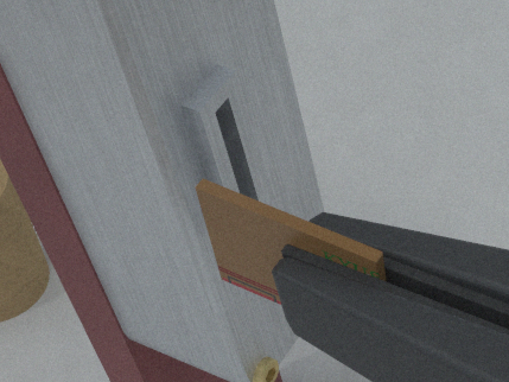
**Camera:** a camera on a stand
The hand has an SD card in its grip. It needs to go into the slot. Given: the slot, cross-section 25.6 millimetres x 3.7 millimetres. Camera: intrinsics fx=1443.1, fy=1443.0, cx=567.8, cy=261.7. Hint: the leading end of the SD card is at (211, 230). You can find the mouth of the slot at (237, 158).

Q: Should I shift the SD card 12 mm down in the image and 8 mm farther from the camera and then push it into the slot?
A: No. That move goes the wrong way. Tilt the SD card's back end 2.6° closer to the camera, pivoting on its leading end. Shift the SD card 12 mm up in the image and 8 mm farther from the camera. Then slide it straight in.
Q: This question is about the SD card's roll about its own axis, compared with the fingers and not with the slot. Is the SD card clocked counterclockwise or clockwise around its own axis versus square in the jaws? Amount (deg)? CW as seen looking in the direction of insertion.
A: 0.0°
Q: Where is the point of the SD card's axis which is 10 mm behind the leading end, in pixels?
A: (264, 252)
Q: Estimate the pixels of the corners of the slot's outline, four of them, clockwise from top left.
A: (228, 97), (258, 200), (246, 215), (215, 112)
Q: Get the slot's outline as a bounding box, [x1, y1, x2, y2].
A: [215, 97, 258, 215]
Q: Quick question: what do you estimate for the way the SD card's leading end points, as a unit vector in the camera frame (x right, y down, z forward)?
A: [-0.90, -0.36, 0.24]
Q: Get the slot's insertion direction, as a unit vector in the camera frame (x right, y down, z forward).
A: [-0.90, -0.33, 0.28]
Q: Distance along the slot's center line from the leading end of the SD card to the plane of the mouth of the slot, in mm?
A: 5 mm
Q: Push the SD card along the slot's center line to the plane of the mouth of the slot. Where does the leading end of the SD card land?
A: (186, 220)
